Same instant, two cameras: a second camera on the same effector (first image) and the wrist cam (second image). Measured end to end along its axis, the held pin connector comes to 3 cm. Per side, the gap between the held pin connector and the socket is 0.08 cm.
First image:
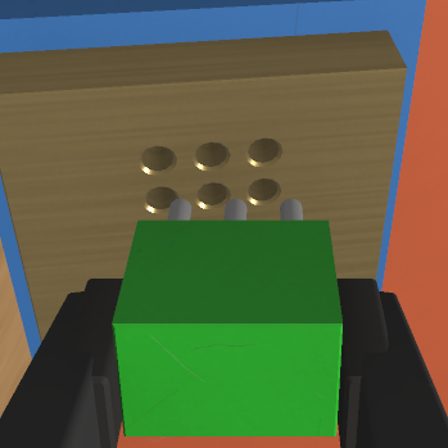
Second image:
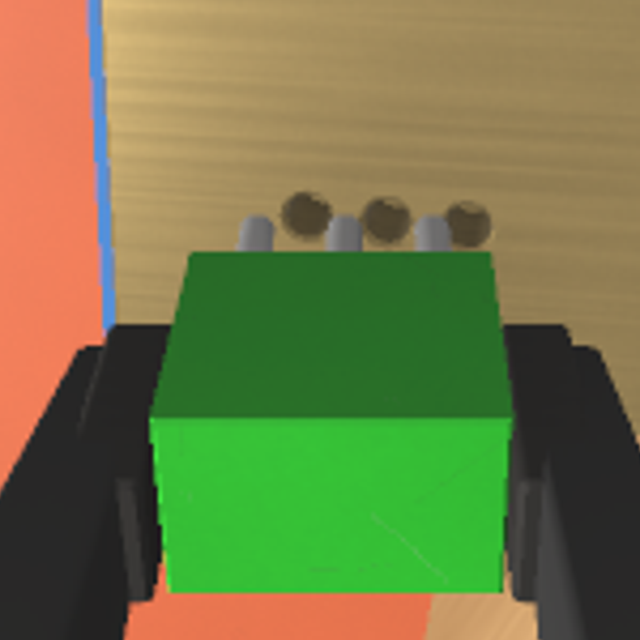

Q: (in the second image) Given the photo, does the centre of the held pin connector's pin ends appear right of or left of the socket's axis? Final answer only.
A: left

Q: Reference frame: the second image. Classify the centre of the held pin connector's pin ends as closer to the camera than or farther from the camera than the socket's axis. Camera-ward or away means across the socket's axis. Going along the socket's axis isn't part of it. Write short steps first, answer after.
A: The second image: tip at [345, 265], socket at [386, 259]
The first image: tip at [236, 230], socket at [211, 176]
Let g be the gap along the axis, d the offset away from the second image's camera, and s the offset to the right in the second image
s ≈ -3.6 mm
In the second image it looks 1.6 mm out along the axis: 0.44 g + 0.9 d + 0.03 s = 1.6
In the first image it looks 8.3 mm out along the axis: 0.66 g - 0.7 d - 0.27 s = 8.3
Solving: g = 8.6 mm, d = -2.3 mm
Final answer: closer

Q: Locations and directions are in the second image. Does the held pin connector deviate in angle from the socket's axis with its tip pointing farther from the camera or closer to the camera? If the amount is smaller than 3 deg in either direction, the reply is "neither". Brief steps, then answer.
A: If it were straight, the held pin connector would be seen about 27° from end-on
It's seen about 36° from end-on
Its back end leans 36 - 27 = 9° farther from the camera, so its tip points closer to the camera
Final answer: closer
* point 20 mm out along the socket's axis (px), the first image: [224, 276]
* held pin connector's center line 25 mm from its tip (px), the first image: [230, 353]
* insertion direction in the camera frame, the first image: [-0.13, -0.58, 0.80]
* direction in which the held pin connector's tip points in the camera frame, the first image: [0.00, -0.43, 0.90]
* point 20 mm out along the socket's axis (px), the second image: [356, 359]
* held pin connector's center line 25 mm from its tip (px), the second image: [336, 462]
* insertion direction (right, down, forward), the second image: [0.13, -0.25, 0.96]
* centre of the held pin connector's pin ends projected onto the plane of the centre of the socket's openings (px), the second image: [359, 228]
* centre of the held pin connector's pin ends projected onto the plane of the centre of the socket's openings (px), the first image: [230, 190]

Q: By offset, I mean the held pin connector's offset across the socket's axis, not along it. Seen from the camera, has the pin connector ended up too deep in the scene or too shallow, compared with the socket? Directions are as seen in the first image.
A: Too deep
